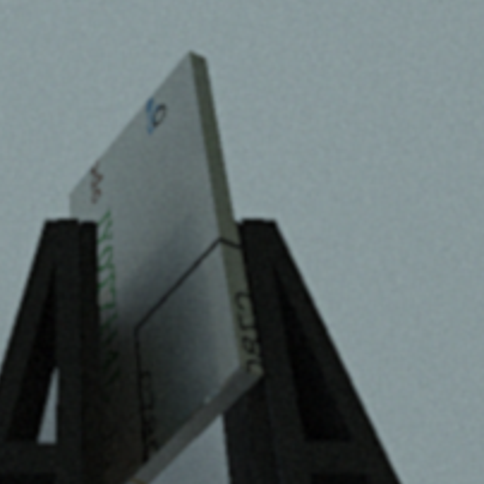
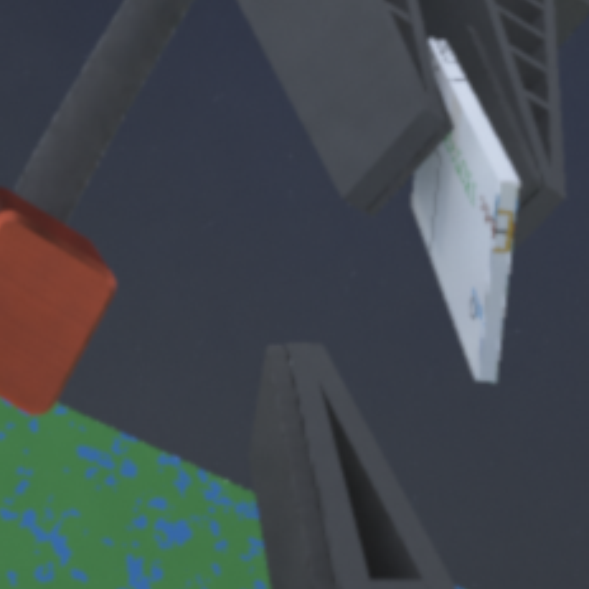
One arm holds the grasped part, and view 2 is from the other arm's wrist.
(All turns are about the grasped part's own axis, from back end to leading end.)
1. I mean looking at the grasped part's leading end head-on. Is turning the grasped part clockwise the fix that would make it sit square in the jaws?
yes
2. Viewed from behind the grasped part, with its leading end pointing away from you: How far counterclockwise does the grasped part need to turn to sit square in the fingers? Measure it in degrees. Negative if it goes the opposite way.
31
